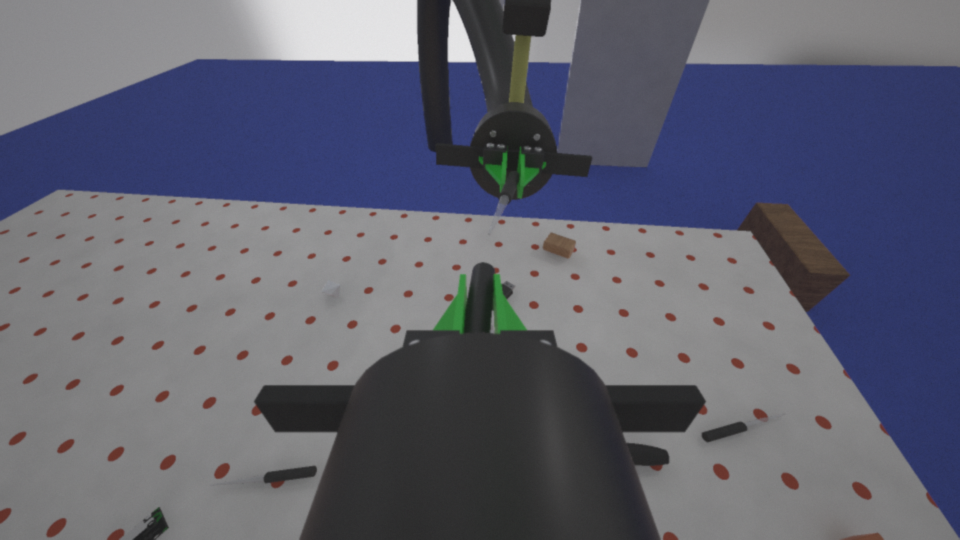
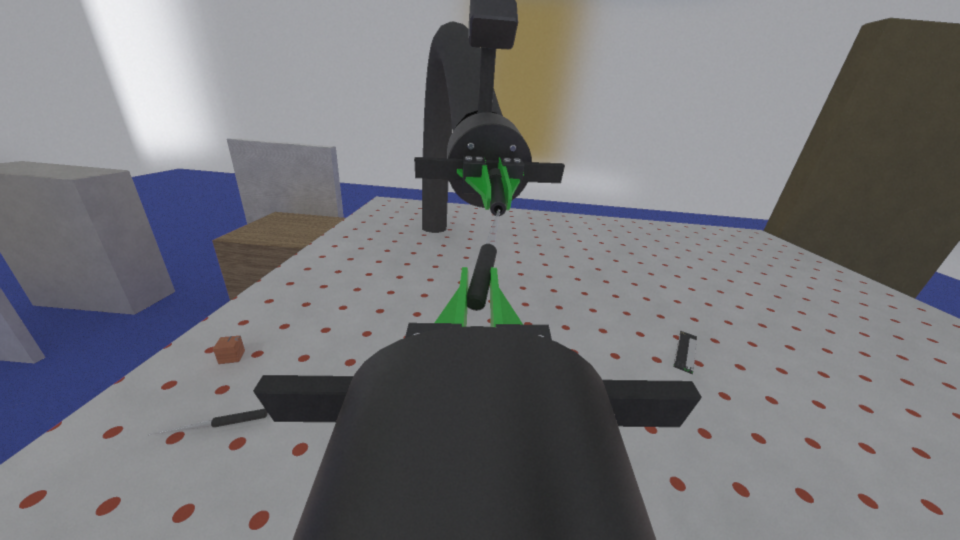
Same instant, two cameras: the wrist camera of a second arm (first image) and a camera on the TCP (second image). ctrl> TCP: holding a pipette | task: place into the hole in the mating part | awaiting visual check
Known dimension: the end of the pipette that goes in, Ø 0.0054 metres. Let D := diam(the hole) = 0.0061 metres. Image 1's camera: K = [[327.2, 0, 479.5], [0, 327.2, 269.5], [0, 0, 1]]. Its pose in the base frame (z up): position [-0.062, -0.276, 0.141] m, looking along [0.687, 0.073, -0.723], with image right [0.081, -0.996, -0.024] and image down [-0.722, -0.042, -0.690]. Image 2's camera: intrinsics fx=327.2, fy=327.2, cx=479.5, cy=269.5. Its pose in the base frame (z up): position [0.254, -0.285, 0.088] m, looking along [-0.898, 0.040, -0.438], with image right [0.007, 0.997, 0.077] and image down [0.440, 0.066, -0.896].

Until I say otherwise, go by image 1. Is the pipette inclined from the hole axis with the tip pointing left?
Yes
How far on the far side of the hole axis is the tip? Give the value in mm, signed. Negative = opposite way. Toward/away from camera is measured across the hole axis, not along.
-9
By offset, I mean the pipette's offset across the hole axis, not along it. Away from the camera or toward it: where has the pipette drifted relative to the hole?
Toward it
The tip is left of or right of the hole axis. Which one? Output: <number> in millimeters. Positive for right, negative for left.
0
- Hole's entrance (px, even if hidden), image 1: (483, 271)
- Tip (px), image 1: (489, 234)
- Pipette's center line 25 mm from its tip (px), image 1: (498, 212)
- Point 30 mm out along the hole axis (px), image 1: (487, 238)
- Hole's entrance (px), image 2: (498, 209)
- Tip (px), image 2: (498, 210)
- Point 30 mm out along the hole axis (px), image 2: (500, 232)
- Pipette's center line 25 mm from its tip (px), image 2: (493, 230)
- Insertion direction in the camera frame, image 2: [0.01, -0.60, 0.80]
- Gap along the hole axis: 19 mm
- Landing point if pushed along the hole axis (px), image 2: (497, 196)
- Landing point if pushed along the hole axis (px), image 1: (486, 255)
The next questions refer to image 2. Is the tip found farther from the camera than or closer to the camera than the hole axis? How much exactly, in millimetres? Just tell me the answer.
9 mm closer
